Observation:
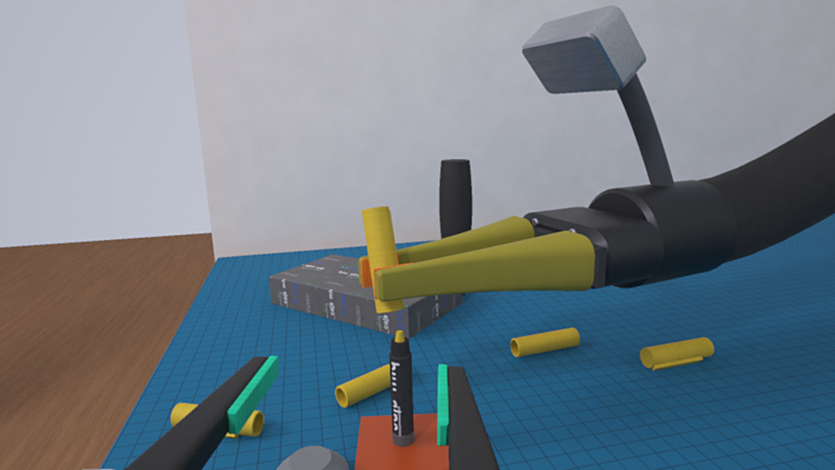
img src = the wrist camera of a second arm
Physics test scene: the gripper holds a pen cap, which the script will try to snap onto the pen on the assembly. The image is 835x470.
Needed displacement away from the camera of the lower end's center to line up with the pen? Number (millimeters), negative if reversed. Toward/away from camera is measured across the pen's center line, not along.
1
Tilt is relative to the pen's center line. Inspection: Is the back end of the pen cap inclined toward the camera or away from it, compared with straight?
The back end is inclined 16° away from the camera.
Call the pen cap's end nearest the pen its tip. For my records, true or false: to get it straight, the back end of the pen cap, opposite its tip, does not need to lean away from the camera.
True
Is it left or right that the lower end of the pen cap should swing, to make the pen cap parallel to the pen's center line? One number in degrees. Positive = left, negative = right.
6
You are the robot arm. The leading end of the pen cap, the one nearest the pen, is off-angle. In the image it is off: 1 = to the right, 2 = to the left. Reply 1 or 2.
1
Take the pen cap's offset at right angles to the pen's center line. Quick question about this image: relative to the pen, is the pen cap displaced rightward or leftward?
It's displaced leftward.
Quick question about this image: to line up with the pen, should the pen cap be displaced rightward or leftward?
It should be displaced rightward.
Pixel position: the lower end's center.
(390, 310)
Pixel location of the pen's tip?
(399, 331)
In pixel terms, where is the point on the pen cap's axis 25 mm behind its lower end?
(383, 263)
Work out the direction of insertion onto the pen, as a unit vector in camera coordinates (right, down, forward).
[0.03, 0.97, 0.23]
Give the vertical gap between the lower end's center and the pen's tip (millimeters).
12
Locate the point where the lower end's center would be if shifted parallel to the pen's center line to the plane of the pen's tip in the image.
(391, 333)
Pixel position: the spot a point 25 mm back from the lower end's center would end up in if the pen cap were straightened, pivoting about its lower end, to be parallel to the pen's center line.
(388, 264)
